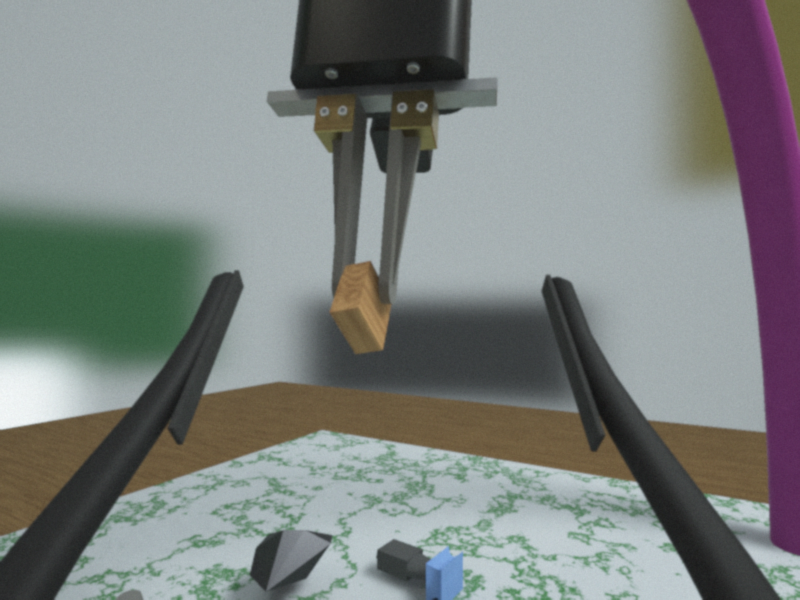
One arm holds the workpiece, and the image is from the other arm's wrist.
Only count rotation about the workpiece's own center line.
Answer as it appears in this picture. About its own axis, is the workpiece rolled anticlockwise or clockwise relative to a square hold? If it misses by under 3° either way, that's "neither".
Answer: Anticlockwise
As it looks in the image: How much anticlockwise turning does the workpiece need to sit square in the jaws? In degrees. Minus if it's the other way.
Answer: -13
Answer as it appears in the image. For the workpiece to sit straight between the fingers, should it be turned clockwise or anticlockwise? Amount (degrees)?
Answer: Clockwise, 13°
